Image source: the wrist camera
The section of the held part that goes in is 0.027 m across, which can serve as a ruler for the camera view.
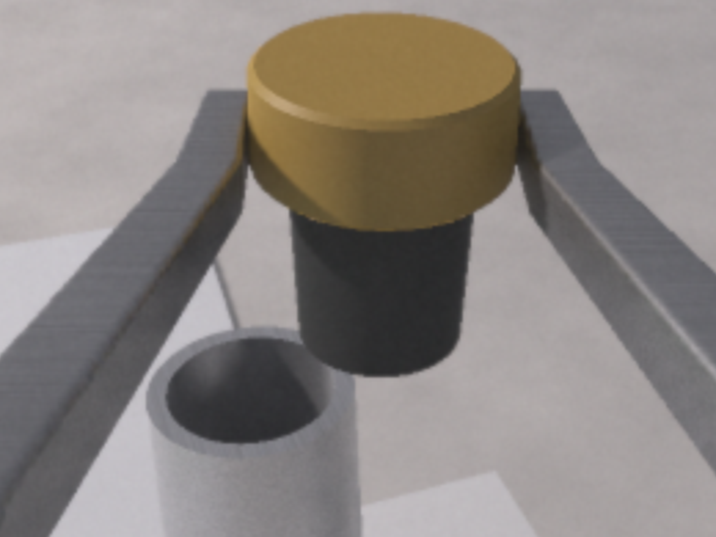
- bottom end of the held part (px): (379, 326)
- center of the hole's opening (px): (250, 387)
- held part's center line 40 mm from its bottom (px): (383, 90)
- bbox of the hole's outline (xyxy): [165, 337, 334, 443]
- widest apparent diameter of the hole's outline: 170 px
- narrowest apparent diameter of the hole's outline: 105 px
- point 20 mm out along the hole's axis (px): (241, 282)
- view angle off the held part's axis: 54 degrees
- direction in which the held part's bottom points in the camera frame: [0.00, 0.90, 0.43]
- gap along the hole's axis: 1.4 cm
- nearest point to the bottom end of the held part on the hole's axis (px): (243, 312)
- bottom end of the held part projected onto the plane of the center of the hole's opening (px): (382, 402)
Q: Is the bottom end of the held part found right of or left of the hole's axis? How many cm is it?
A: right, 2.1 cm
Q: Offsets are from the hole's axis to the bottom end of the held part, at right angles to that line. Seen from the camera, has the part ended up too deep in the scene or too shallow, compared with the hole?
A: Too shallow
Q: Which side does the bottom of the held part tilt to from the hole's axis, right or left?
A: left
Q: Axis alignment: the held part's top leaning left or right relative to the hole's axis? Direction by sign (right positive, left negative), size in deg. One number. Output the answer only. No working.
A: 2
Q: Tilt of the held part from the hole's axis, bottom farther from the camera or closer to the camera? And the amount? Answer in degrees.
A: farther, 1 degree
